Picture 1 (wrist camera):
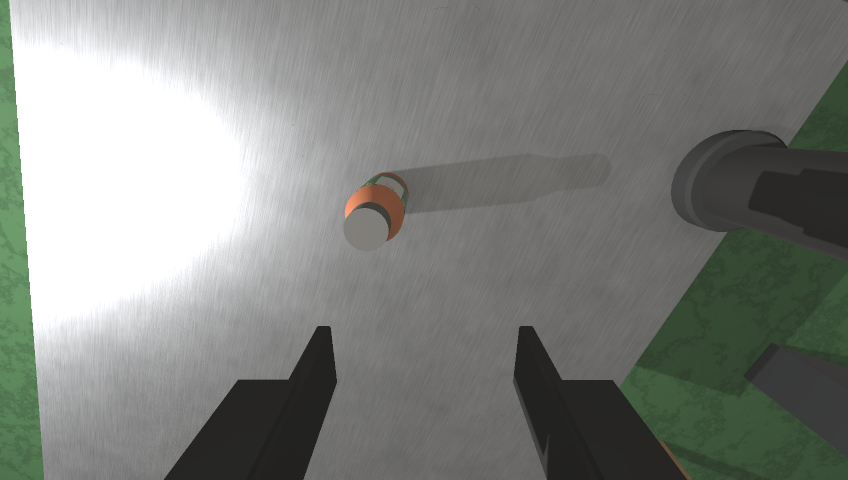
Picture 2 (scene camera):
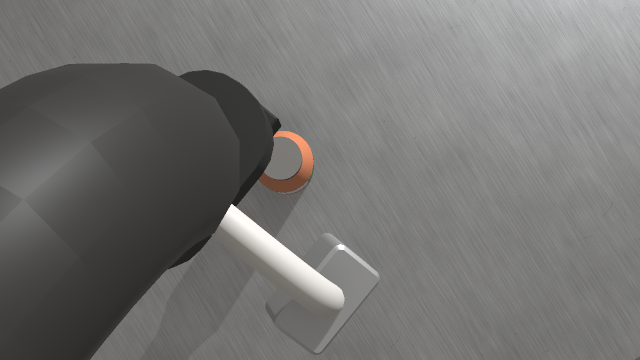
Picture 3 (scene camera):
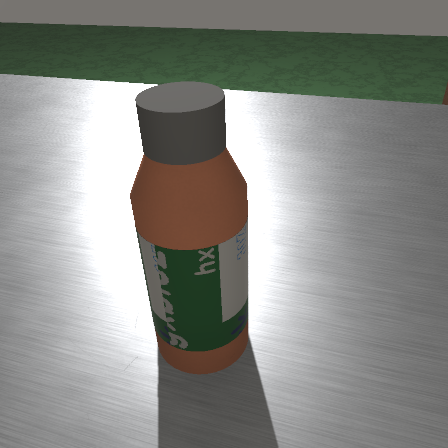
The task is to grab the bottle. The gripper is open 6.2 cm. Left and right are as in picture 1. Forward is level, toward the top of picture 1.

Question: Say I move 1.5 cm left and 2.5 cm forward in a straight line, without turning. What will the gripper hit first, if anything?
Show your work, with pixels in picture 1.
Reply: Path of the gripper's tip: (424, 353) to (378, 287)
Height above the table: 20.9 cm to 20.9 cm
Nothing is in the way.
Answer: Nothing
